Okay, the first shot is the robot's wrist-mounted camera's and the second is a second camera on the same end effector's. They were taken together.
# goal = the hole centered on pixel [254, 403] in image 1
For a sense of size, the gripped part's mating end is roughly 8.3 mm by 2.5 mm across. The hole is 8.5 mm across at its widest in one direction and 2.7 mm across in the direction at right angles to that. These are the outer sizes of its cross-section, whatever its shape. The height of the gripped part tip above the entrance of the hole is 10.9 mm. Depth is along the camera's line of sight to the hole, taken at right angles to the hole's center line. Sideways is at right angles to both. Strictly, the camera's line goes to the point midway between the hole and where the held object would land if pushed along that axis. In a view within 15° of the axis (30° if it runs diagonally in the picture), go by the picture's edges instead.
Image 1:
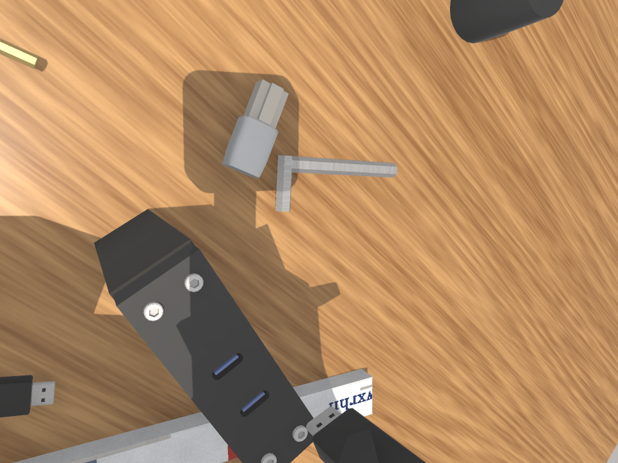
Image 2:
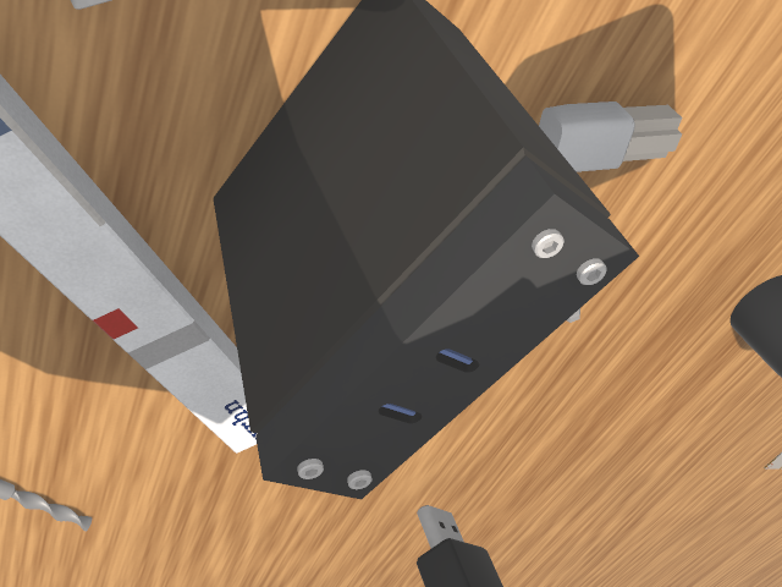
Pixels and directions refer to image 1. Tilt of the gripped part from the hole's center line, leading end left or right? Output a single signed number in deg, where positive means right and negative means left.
-4

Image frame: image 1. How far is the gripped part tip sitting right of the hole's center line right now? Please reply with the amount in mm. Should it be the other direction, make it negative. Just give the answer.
+9

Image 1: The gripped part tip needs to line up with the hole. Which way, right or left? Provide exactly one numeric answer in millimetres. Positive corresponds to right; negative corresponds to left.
-9

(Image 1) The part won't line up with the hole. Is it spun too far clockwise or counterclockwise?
It's spun 10° too far clockwise.

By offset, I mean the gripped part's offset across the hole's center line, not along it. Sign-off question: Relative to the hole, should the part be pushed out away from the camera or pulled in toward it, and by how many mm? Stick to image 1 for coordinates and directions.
In toward the camera, 8 mm

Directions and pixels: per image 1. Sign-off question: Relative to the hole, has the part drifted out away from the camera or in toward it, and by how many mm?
Out away from the camera, 8 mm
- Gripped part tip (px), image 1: (319, 418)
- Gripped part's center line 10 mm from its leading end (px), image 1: (343, 438)
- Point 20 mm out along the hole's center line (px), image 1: (288, 448)
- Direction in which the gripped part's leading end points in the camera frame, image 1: [-0.49, -0.10, 0.87]
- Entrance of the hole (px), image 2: (400, 413)
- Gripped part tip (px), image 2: (434, 512)
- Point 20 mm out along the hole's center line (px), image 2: (442, 532)
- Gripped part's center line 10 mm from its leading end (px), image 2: (459, 572)
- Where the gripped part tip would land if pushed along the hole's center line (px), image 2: (413, 454)
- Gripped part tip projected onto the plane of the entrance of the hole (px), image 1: (300, 397)
